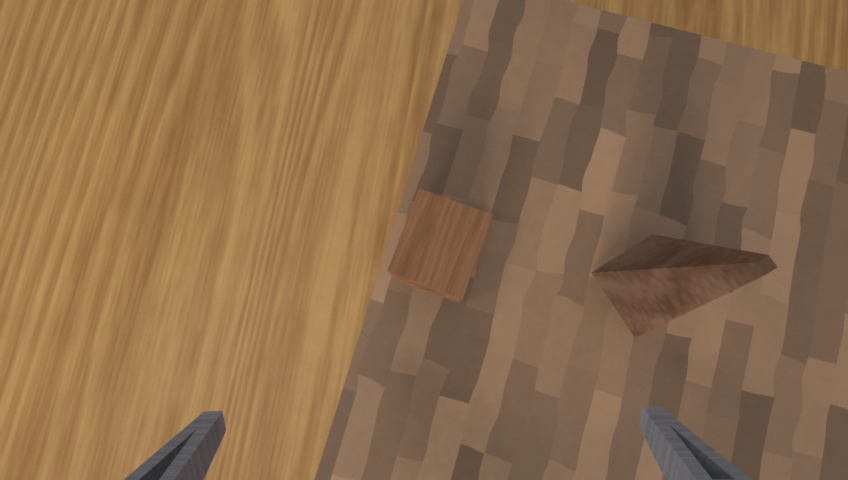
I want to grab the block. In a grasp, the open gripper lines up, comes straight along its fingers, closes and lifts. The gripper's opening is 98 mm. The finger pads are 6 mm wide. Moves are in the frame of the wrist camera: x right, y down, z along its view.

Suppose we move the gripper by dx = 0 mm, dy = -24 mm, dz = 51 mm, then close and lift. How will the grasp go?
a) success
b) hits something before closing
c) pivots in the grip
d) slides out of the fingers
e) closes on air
e
